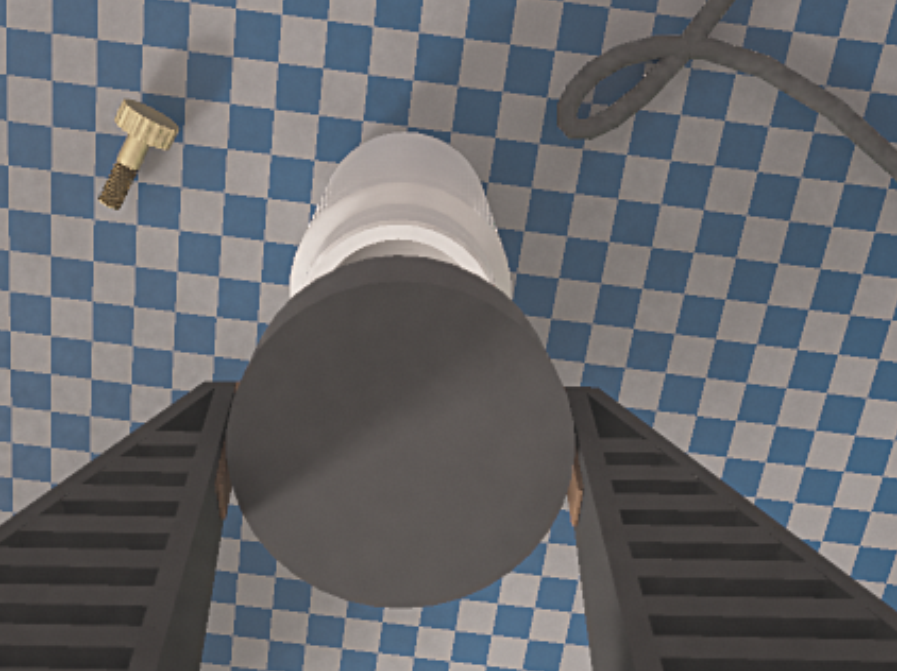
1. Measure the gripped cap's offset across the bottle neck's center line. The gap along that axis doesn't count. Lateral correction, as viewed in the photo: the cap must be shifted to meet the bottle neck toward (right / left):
Left

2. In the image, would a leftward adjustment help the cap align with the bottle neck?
Yes

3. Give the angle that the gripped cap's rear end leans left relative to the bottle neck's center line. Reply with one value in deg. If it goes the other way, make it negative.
-1.0

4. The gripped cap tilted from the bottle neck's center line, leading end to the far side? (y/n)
yes

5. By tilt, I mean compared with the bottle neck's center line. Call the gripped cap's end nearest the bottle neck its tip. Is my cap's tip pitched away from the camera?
Yes.

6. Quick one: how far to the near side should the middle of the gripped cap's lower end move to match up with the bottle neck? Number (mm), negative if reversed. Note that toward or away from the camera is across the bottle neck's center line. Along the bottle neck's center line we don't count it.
-2

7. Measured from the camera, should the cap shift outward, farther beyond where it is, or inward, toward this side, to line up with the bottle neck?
Outward

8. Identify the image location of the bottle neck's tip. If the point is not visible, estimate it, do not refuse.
(398, 322)

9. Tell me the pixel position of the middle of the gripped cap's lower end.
(399, 408)

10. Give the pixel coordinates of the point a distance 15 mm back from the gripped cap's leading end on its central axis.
(400, 447)

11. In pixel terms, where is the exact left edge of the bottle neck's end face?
(300, 318)

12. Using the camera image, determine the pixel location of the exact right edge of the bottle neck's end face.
(496, 327)

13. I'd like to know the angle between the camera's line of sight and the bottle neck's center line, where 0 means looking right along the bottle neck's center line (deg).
16.6°

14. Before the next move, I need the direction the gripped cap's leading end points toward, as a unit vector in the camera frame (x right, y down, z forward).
[0.01, -0.32, 0.95]

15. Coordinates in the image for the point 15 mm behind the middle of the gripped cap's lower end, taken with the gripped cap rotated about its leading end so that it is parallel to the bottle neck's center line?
(397, 454)

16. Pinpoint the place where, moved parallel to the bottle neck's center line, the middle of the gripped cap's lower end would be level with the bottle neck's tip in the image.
(403, 313)

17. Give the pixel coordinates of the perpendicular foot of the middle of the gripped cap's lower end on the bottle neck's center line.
(393, 419)

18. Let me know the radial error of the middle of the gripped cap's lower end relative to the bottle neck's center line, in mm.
2 mm
